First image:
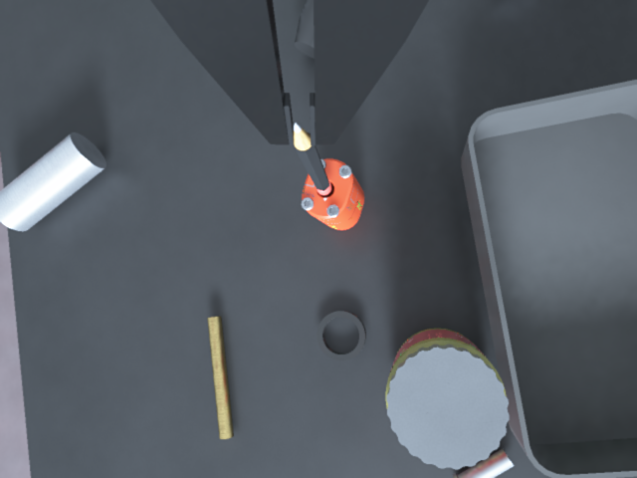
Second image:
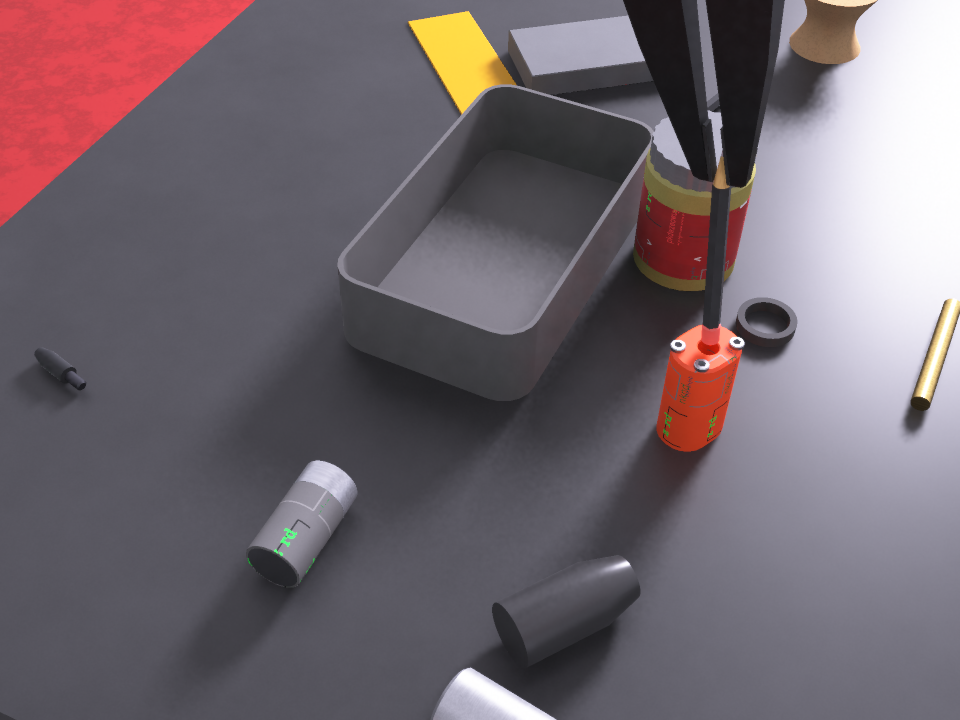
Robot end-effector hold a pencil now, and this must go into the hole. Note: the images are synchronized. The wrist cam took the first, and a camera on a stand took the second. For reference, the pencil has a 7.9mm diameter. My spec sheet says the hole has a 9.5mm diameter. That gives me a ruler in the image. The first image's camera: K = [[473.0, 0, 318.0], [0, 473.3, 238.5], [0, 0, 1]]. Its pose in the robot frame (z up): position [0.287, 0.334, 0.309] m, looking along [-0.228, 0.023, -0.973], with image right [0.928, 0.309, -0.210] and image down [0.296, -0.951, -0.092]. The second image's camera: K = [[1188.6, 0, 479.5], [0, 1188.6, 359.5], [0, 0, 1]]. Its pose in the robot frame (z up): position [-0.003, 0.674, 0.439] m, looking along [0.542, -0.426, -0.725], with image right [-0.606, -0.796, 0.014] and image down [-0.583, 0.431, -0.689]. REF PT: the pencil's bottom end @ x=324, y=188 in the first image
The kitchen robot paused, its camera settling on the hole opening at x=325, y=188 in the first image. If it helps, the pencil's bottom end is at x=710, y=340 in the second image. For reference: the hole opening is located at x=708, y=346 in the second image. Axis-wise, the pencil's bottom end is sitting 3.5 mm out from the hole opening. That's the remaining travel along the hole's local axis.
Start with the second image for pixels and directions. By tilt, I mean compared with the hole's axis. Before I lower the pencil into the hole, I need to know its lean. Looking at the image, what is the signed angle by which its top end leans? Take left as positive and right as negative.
5.9°
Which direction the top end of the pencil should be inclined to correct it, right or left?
It should be inclined to the right.
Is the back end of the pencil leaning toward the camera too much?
No
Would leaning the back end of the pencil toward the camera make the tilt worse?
No
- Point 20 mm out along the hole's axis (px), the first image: x=317, y=180
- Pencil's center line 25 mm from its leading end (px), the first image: x=319, y=177
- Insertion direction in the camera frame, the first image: [0.21, 0.09, 0.97]
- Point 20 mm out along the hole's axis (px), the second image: x=715, y=314
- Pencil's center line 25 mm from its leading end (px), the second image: x=713, y=297
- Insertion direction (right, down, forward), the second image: [-0.01, 0.69, 0.72]
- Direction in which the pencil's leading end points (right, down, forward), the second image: [0.08, 0.73, 0.68]
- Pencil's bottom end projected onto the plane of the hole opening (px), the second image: x=708, y=346
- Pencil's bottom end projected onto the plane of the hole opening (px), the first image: x=325, y=189
